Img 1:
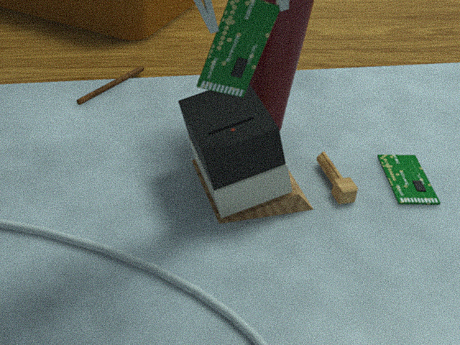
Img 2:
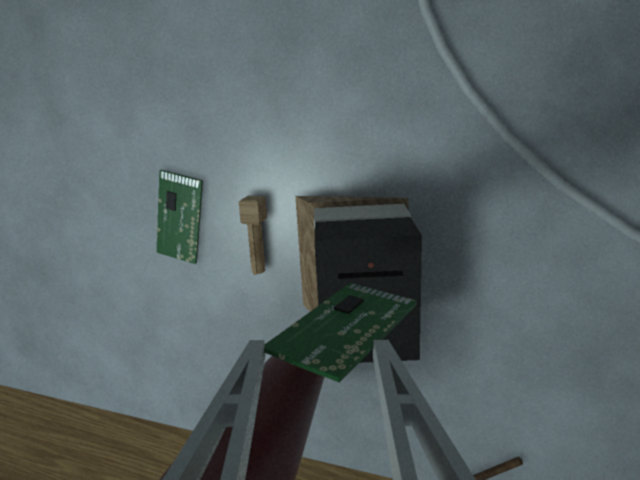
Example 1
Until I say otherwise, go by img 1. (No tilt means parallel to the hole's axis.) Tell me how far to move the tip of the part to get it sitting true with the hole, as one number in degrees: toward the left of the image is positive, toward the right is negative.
-33.1°

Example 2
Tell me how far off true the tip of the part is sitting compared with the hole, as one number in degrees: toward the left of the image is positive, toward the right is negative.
33.1°

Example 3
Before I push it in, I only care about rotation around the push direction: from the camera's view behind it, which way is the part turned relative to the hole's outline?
Clockwise

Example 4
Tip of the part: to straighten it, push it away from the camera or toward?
Away

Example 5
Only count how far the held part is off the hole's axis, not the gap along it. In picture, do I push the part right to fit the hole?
Yes

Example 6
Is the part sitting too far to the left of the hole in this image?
Yes

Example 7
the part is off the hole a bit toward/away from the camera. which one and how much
toward, 3.6 mm
